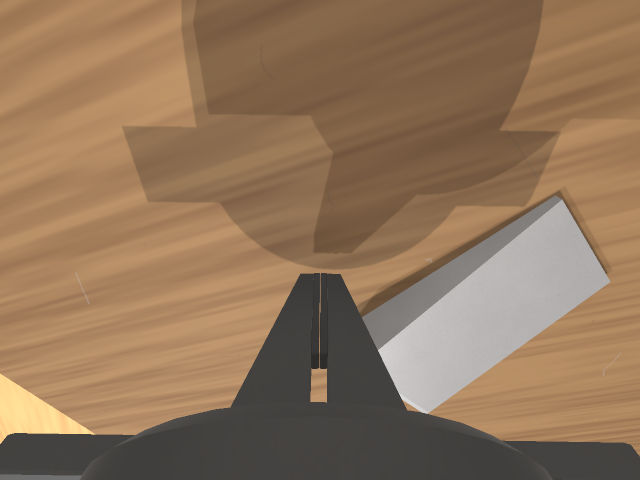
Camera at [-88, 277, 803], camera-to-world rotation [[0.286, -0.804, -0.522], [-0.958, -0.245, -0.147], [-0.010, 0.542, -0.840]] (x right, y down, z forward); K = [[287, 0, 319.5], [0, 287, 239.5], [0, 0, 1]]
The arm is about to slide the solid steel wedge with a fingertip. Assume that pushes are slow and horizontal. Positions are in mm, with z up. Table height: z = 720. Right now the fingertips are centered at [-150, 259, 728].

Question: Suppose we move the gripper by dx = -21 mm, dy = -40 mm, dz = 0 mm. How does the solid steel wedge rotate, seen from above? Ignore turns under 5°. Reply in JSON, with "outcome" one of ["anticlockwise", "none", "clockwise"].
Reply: {"outcome": "anticlockwise"}

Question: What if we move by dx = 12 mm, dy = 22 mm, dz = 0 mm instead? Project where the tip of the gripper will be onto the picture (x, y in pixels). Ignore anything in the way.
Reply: [261, 234]
